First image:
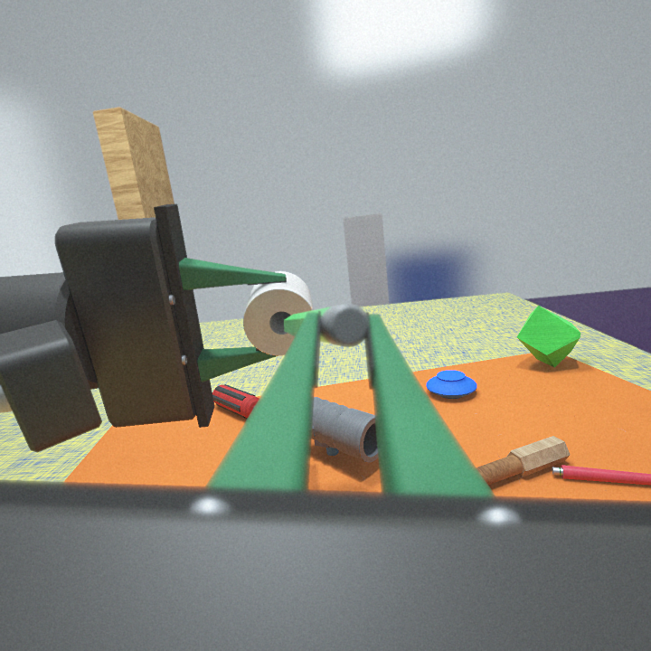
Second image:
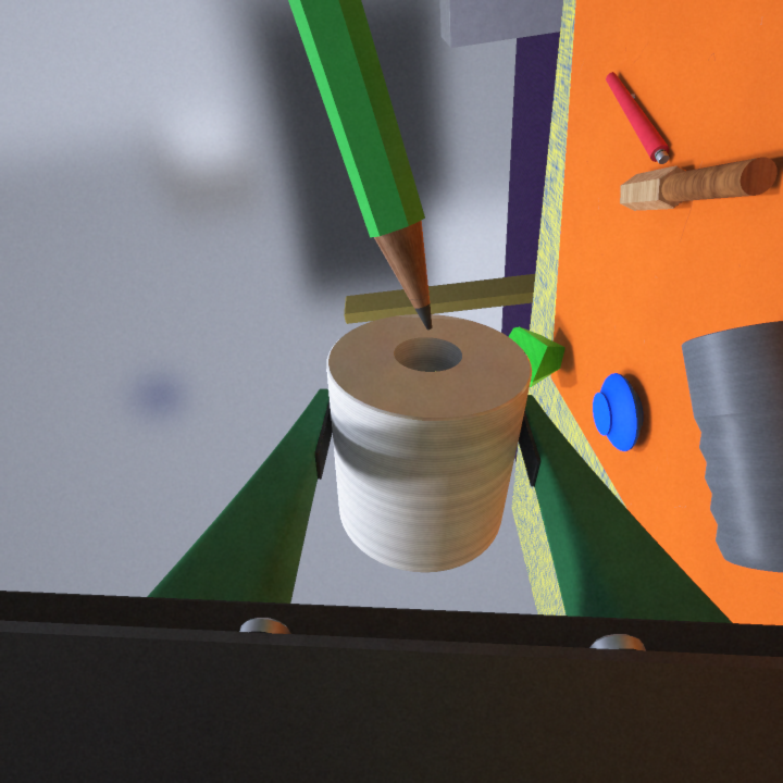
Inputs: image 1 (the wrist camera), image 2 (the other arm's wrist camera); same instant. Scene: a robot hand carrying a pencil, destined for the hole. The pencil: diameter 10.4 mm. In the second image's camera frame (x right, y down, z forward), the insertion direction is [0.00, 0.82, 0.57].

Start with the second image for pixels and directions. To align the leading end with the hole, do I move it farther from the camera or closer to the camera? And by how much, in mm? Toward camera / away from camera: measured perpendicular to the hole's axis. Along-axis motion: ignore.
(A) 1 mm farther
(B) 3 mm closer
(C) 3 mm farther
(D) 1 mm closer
B
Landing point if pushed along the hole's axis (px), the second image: (428, 345)
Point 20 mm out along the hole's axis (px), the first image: (281, 337)
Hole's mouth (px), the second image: (427, 353)
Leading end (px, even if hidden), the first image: (288, 325)
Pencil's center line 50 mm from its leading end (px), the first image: (304, 325)
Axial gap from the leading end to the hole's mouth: 4 mm
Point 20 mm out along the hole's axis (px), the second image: (433, 249)
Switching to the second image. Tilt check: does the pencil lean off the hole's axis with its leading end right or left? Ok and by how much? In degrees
Right, 20°
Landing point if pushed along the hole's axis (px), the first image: (288, 323)
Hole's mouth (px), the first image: (281, 323)
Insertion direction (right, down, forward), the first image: [-0.09, -0.35, 0.93]
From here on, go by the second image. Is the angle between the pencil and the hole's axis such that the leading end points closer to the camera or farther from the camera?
Closer
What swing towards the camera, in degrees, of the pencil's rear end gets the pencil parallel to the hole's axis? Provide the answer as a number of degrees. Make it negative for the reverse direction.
+9
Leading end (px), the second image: (429, 328)
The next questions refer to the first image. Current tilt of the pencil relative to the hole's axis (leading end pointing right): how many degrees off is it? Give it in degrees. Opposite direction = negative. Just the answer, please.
-7
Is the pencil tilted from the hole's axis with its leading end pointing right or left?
Left
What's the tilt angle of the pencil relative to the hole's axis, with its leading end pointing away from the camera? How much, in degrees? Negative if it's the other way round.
+21
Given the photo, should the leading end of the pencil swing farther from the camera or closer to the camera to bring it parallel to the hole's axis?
Closer
